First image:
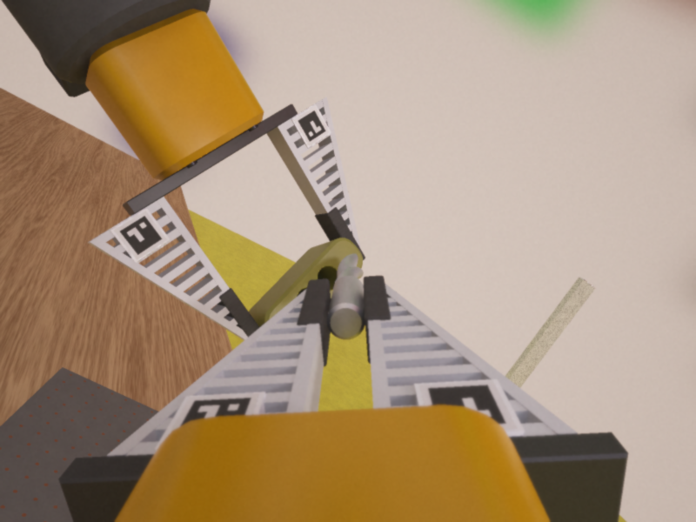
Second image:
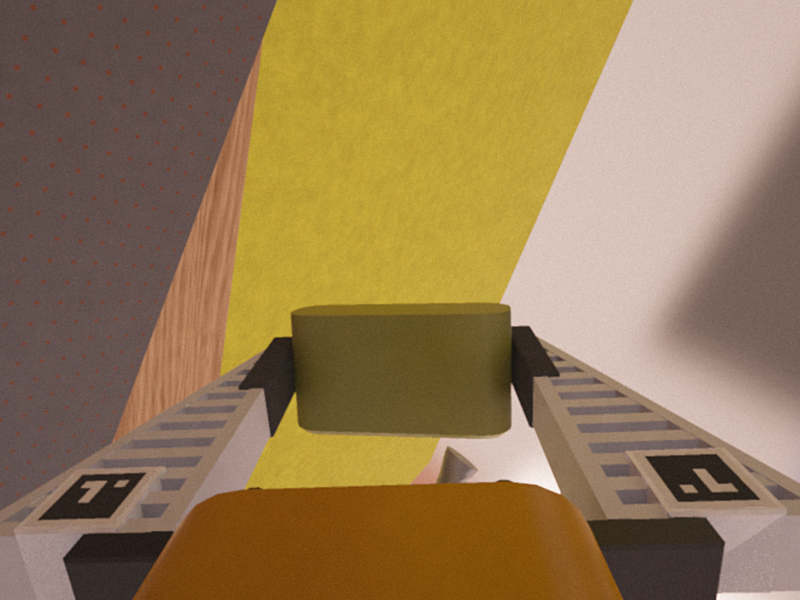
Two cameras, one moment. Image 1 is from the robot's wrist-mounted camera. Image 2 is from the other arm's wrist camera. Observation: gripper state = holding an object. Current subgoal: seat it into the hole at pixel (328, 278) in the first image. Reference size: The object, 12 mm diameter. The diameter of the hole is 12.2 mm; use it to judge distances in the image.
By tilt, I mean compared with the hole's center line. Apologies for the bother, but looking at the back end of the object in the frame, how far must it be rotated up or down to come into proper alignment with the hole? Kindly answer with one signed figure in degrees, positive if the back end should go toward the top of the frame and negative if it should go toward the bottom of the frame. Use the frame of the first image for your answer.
+12.2°

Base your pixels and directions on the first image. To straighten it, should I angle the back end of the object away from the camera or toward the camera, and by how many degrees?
Away from the camera, 31.4 degrees

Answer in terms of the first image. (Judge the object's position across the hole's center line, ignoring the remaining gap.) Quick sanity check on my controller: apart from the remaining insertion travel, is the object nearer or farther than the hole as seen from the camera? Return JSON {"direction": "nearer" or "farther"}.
{"direction": "farther"}

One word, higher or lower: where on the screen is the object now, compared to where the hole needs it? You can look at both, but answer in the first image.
higher

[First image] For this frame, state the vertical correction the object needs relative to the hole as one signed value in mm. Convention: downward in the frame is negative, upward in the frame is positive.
-4.5 mm

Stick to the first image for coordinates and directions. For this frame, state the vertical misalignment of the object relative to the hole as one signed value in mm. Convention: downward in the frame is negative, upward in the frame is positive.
+4.5 mm
